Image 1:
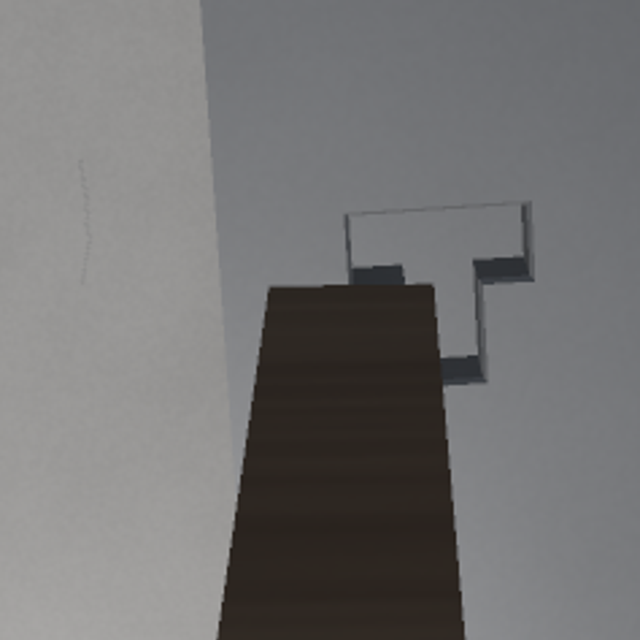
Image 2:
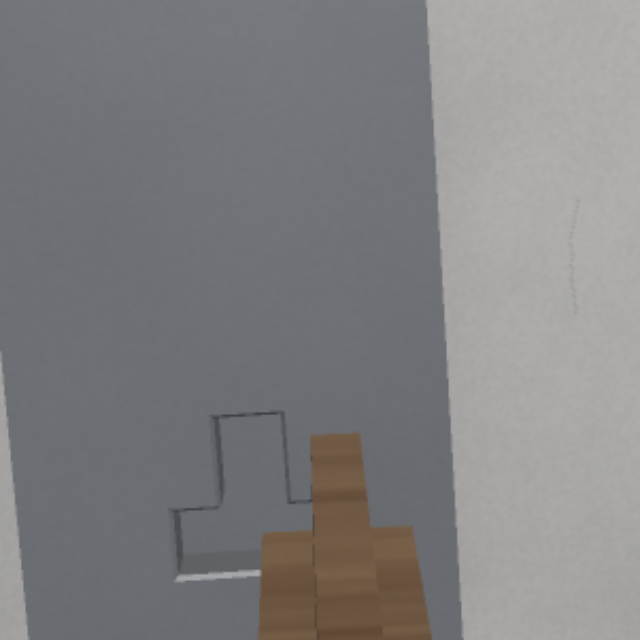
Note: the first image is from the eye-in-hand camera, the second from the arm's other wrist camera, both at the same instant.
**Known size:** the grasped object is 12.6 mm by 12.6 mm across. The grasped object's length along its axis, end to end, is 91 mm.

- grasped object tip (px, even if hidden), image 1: [352, 361]
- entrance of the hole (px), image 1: [442, 297]
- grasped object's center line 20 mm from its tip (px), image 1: [349, 485]
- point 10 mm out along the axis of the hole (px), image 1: [452, 346]
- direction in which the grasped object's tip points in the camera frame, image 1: [0.01, -0.15, 0.99]
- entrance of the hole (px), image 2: [252, 495]
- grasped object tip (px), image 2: [336, 503]
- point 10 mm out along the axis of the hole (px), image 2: [245, 543]
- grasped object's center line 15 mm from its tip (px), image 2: [342, 582]
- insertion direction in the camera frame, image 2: [-0.03, -0.14, 0.99]
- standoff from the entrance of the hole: 7.3 mm
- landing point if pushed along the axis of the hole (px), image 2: [337, 470]
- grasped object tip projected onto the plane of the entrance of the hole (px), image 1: [350, 324]

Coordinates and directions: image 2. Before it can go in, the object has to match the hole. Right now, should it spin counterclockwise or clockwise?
counterclockwise

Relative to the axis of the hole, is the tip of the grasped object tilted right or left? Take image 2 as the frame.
left

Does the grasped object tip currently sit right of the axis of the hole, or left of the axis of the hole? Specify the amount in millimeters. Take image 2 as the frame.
7.3 mm right

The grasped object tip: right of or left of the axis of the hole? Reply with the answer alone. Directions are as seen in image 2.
right

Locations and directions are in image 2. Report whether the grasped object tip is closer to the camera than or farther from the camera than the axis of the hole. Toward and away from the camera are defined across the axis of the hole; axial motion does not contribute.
closer

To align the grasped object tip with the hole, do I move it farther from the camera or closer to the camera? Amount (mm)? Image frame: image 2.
2.9 mm farther
